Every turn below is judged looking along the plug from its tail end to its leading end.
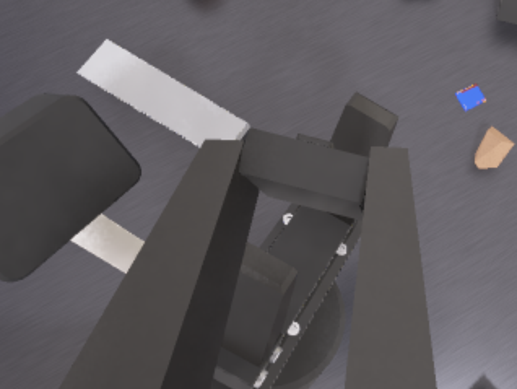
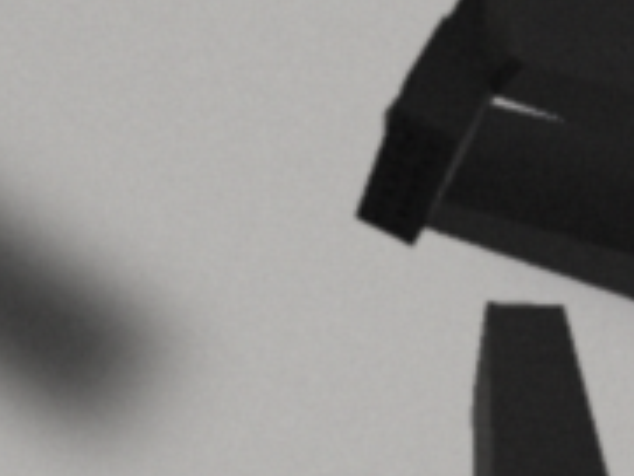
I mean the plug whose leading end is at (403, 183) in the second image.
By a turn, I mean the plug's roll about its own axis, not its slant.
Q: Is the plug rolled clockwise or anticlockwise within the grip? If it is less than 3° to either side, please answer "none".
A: clockwise

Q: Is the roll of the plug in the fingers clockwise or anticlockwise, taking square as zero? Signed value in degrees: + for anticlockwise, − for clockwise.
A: -12
